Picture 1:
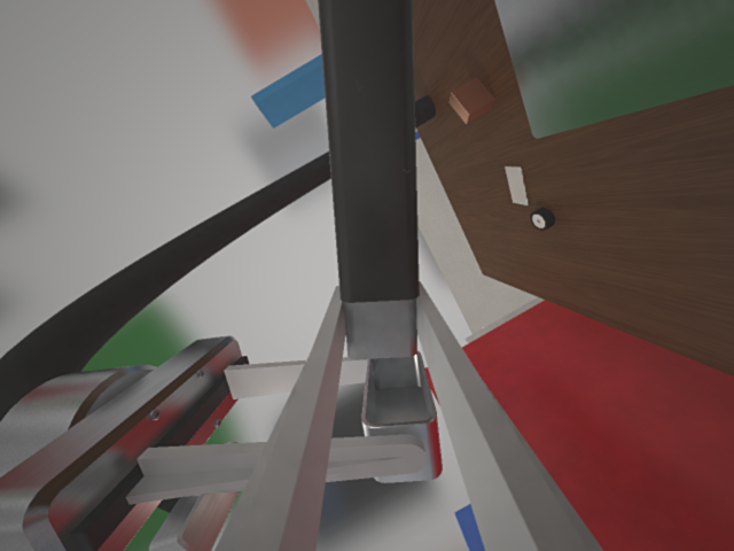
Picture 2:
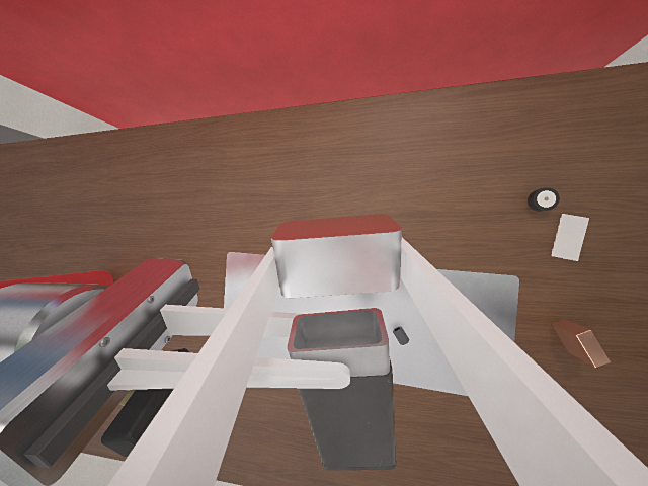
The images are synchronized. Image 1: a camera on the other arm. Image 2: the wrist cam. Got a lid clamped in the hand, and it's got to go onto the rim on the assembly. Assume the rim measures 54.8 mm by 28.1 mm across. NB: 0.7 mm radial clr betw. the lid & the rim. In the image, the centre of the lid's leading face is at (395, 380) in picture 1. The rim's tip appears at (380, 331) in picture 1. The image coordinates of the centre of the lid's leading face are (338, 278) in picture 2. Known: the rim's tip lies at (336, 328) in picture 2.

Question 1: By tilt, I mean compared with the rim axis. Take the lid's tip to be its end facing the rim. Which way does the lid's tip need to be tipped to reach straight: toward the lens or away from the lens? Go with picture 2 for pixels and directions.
Away from the lens, by 5°.

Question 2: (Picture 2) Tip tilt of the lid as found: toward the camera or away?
As found, the tip is tilted 5° toward the camera.

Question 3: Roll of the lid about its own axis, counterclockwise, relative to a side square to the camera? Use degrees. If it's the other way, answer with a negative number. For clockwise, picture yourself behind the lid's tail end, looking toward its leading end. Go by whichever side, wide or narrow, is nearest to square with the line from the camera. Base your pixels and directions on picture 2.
1

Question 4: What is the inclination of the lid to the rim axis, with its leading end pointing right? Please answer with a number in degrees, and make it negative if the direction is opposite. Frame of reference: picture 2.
-4

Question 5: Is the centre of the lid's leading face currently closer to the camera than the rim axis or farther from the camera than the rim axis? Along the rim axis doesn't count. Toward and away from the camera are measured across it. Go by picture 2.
Farther

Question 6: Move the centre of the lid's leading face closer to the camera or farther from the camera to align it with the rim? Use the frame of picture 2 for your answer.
Closer

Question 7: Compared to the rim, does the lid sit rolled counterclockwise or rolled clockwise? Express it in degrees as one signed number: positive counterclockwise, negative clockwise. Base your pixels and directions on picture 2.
3

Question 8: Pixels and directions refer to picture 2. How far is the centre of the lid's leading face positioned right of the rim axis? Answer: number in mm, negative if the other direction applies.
5.8

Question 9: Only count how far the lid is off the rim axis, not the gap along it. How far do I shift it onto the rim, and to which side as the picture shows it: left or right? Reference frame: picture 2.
5.8 mm to the left
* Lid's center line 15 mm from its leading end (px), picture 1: (399, 404)
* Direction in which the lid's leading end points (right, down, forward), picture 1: [-0.15, -0.96, -0.23]
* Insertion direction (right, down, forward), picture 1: [-0.06, -0.98, -0.17]
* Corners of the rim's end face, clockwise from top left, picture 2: (294, 314), (380, 307), (390, 345), (285, 352)
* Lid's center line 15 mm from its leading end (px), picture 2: (336, 252)
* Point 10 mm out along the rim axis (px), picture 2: (334, 315)
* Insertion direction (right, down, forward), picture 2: [0.15, 0.89, 0.43]
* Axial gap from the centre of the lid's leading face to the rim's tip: 29.5 mm
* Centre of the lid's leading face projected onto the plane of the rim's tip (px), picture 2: (344, 318)
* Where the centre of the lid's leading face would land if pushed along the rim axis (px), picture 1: (393, 326)

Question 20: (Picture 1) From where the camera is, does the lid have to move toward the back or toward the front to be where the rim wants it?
front
